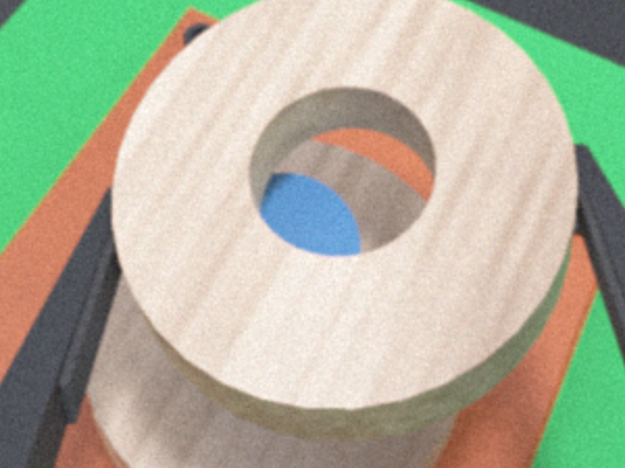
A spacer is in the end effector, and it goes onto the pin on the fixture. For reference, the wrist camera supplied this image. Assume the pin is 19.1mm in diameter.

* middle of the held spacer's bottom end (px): (349, 208)
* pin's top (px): (279, 245)
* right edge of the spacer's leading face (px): (571, 205)
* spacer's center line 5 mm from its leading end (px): (345, 186)
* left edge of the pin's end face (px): (198, 241)
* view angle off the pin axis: 26°
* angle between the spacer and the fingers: 59°
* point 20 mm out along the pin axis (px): (280, 156)
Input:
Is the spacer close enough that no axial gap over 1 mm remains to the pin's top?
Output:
no
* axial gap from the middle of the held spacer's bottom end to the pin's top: 7.9 mm
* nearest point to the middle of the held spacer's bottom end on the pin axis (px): (279, 212)
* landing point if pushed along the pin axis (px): (346, 241)
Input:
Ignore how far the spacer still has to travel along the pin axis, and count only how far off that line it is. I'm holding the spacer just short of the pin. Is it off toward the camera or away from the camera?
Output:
It's off away from the camera.
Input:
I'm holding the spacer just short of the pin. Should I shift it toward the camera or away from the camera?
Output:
I should shift it toward the camera.
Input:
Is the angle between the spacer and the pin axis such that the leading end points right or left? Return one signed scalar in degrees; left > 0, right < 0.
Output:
-7
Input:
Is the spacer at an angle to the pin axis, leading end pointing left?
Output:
no
